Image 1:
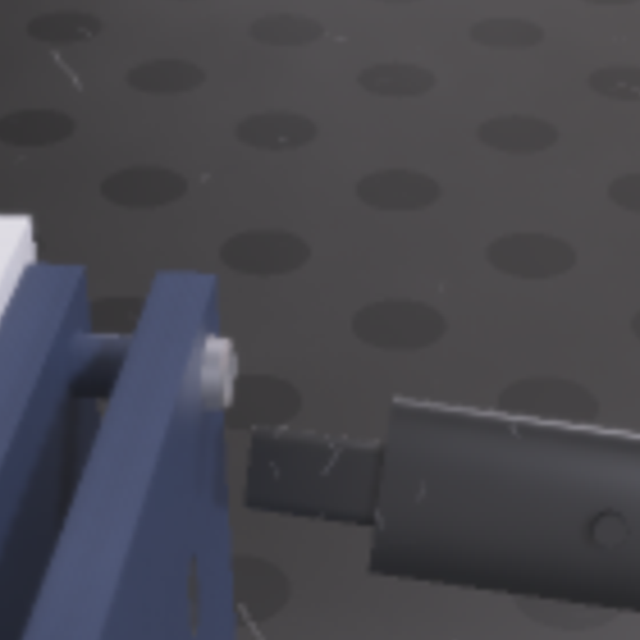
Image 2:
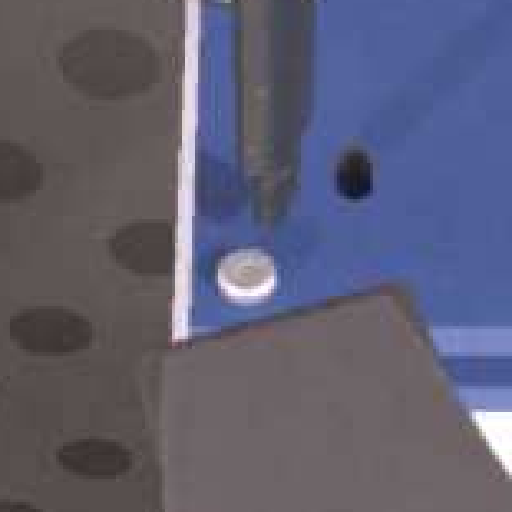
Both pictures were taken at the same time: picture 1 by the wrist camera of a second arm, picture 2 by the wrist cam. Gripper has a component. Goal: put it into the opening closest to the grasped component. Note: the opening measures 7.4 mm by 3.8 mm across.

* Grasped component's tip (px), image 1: (249, 466)
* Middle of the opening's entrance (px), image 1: (193, 596)
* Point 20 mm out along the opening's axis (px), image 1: (451, 614)
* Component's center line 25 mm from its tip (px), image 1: (566, 512)
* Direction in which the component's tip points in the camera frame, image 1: [-0.99, -0.14, -0.01]
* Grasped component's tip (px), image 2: (276, 205)
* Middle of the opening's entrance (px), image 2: (354, 171)
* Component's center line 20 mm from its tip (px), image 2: (276, 44)
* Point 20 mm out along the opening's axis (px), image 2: (362, 30)
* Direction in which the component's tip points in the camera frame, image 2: [0.00, 0.69, 0.72]
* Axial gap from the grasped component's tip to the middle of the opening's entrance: 3.4 mm
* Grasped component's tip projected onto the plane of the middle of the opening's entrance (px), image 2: (276, 227)
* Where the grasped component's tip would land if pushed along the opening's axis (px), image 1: (206, 463)

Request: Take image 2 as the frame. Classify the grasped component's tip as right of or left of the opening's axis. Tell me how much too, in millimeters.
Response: Left, 7.6 mm

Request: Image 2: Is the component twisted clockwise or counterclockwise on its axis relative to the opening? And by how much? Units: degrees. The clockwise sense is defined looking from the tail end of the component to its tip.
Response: Clockwise, 22 deg

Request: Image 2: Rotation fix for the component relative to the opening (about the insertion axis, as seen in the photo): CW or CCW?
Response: CCW

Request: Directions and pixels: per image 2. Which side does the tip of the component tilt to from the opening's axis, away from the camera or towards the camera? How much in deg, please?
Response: Towards, 6 deg

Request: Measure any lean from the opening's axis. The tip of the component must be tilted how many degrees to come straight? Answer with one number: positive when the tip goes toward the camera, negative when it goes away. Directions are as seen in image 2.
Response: -6°

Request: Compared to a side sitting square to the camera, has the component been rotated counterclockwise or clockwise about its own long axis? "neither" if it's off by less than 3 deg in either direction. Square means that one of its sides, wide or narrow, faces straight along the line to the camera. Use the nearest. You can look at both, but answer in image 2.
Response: Clockwise

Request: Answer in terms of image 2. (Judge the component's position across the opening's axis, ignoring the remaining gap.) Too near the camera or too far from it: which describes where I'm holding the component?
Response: Too near the camera.

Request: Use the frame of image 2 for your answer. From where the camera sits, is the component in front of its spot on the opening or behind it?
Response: in front

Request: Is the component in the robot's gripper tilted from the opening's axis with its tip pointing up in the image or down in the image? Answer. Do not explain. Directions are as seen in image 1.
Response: Up
